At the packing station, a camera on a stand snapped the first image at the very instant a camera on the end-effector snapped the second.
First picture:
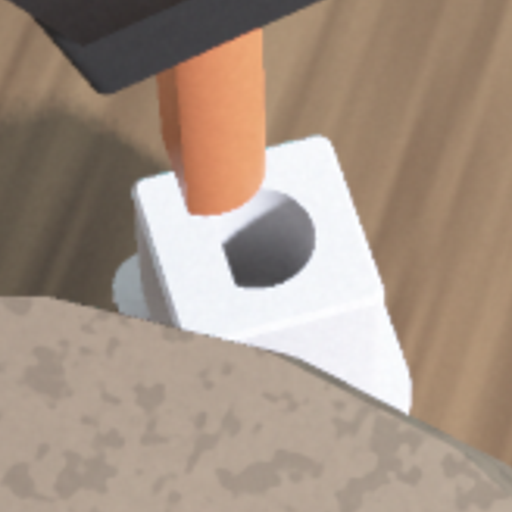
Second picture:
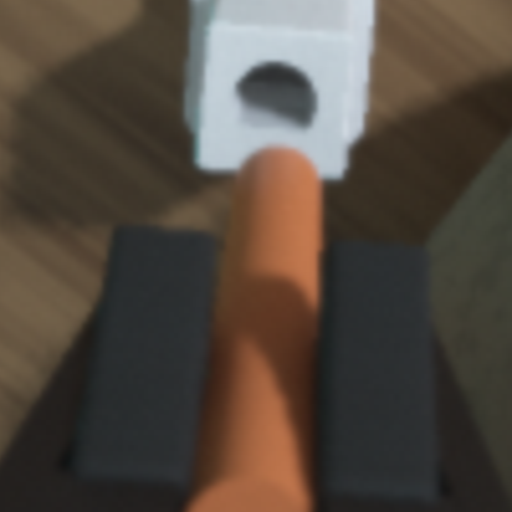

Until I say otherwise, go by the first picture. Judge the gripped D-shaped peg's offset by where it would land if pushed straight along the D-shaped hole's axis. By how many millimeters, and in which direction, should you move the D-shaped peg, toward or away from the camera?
2 mm away from the camera
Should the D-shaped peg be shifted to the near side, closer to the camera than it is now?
No
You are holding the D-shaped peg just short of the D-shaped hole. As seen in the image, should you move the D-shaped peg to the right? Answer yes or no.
Yes
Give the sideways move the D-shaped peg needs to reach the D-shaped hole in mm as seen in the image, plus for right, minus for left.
+3 mm
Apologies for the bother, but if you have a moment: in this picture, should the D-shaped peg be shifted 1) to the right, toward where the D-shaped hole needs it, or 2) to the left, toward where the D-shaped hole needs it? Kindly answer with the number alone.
1
